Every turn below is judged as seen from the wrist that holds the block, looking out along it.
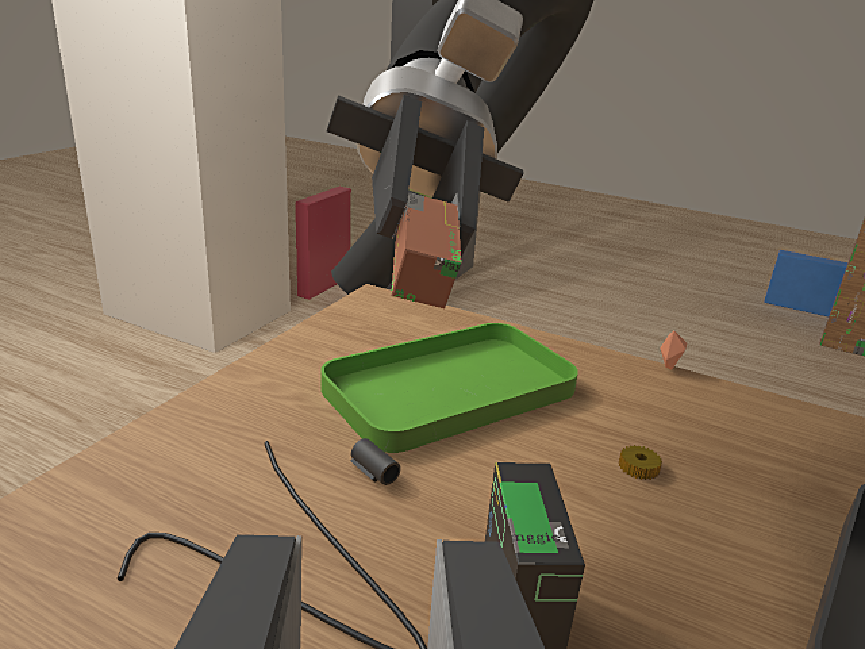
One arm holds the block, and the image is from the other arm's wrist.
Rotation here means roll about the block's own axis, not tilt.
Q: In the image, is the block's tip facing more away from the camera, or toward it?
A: Toward
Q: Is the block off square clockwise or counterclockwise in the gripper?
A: Clockwise
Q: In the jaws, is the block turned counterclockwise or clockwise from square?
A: Clockwise
